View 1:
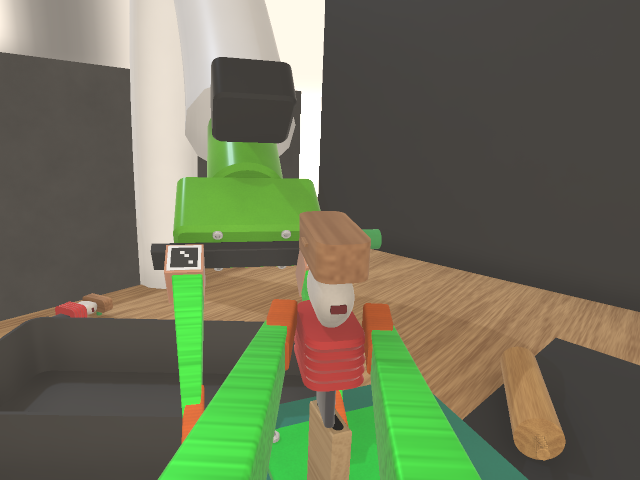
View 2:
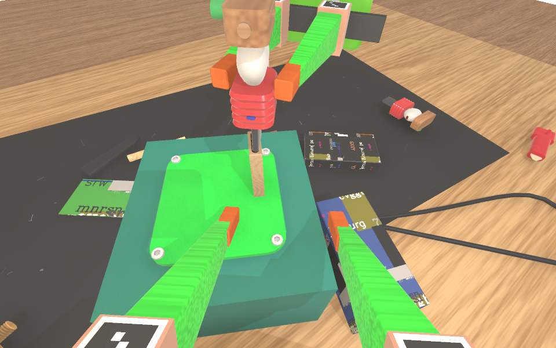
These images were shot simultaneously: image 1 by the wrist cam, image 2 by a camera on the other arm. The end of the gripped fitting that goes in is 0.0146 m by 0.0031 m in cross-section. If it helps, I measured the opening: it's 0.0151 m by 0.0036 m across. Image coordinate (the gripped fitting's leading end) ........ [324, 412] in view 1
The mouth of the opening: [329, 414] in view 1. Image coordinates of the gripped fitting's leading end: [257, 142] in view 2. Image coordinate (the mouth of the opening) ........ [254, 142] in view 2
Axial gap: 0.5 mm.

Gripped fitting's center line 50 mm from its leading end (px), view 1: [330, 262]
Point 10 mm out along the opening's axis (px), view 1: [331, 386]
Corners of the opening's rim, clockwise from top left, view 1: [315, 402], [325, 400], [345, 428], [334, 431]
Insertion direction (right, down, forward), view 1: [-0.04, 0.97, 0.25]
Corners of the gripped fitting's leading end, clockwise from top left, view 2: [255, 134], [261, 134], [258, 151], [252, 151]
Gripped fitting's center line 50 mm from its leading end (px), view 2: [252, 32]
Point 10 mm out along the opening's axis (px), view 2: [253, 126]
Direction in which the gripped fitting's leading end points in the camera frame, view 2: [-0.03, 0.69, 0.73]
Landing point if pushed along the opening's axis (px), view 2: [257, 143]
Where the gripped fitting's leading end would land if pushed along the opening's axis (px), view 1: [324, 413]
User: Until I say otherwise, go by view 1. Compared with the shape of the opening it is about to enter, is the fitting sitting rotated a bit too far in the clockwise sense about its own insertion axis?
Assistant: Yes
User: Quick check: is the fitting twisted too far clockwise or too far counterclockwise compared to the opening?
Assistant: clockwise
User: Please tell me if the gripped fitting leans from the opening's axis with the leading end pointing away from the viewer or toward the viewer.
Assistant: Away
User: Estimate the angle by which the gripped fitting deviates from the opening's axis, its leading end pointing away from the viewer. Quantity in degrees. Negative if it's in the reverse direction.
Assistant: 4
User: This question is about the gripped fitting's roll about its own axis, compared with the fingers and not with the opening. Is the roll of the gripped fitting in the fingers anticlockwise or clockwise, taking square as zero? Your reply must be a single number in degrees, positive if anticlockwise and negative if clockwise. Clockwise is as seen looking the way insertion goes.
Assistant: 14
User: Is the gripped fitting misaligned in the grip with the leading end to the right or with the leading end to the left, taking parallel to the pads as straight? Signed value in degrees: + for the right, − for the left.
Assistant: 0
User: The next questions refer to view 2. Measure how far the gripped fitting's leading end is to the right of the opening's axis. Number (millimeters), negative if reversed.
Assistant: 1.2
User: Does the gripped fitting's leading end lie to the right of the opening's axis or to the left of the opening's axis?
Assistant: Right
